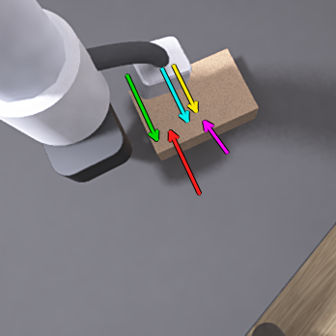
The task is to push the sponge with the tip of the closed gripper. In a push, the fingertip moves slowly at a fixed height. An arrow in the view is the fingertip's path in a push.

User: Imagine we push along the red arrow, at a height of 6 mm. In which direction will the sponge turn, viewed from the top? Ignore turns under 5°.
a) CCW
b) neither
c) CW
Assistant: c
